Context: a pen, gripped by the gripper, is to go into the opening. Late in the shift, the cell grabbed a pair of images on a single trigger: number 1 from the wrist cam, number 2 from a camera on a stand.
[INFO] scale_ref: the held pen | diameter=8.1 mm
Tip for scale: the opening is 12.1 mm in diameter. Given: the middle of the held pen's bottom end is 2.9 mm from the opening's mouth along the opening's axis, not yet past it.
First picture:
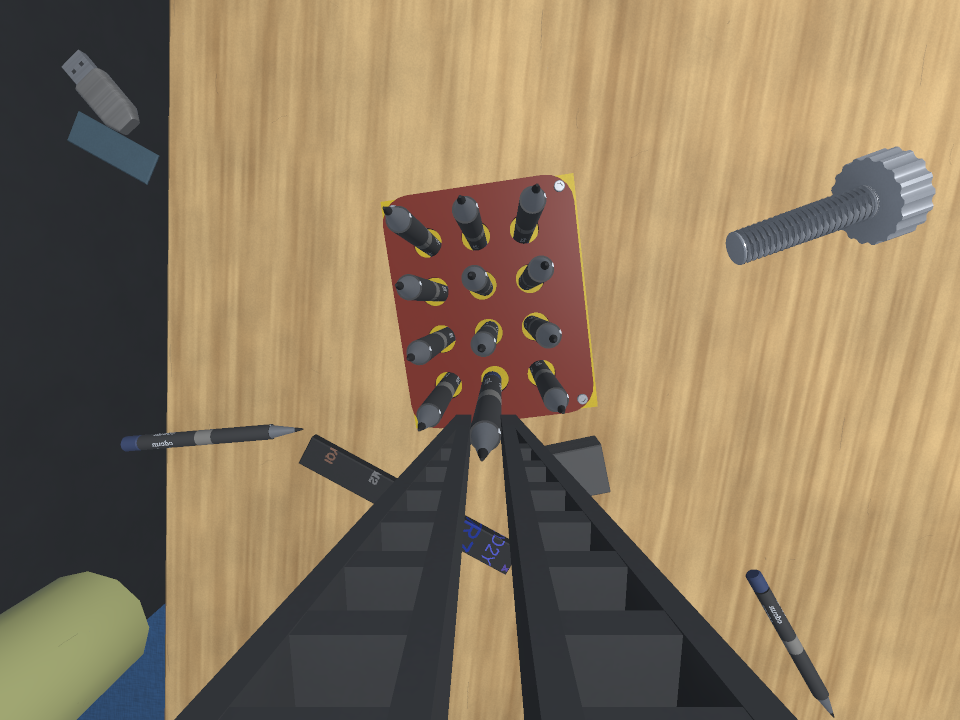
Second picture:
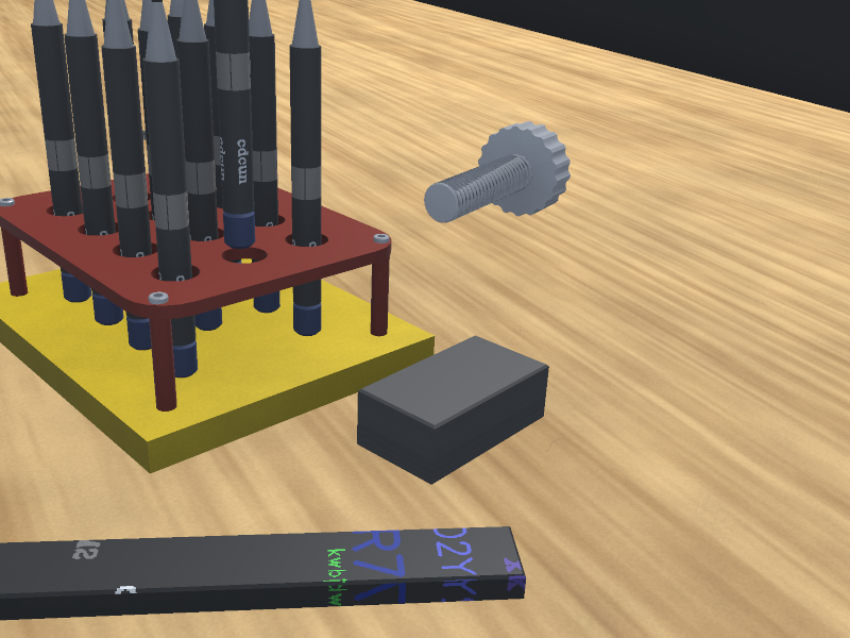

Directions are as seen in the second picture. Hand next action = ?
It's lined up and straight, so slide it straight in.
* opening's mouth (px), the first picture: [494, 379]
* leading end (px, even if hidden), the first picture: [492, 380]
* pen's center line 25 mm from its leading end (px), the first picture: [490, 391]
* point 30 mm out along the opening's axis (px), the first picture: [493, 393]
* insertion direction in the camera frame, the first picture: [0.04, -0.13, 0.99]
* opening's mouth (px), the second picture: [244, 254]
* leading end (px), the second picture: [240, 244]
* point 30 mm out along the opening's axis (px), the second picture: [240, 143]
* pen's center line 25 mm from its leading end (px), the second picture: [236, 151]
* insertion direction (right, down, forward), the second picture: [-0.04, 0.91, 0.42]
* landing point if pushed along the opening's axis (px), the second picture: [240, 255]
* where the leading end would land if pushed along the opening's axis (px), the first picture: [492, 379]
